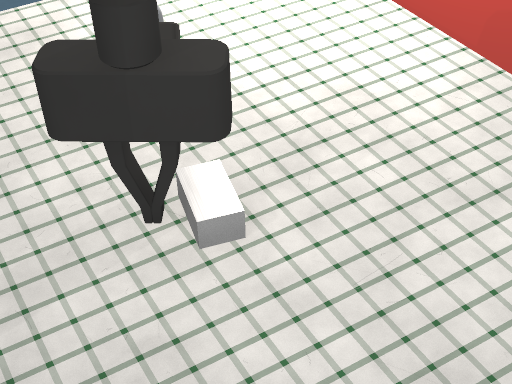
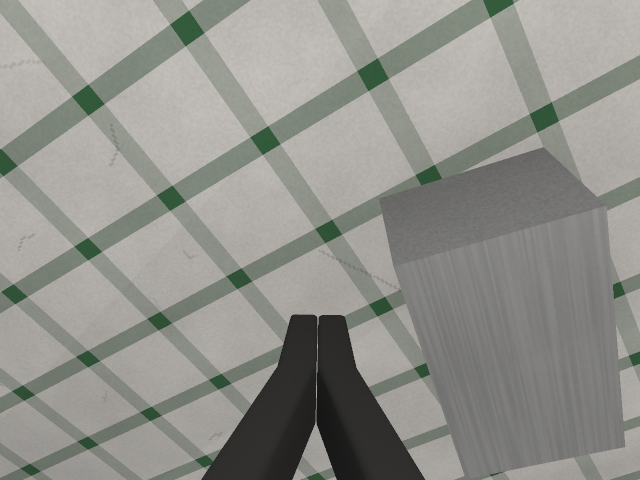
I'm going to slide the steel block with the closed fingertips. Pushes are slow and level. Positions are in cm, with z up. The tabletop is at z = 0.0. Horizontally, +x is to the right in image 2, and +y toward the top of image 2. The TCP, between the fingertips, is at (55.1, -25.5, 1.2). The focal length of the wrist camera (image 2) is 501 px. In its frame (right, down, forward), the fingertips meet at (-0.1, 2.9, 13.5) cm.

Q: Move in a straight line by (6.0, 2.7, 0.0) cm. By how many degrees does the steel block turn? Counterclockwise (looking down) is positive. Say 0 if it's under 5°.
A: -29

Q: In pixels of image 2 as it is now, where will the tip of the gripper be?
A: (566, 261)

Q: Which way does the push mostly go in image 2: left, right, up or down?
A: right

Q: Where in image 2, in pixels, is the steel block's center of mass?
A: (502, 322)

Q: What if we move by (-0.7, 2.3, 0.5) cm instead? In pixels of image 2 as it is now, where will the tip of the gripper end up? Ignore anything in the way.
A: (287, 288)

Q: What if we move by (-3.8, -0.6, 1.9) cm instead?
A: (159, 419)
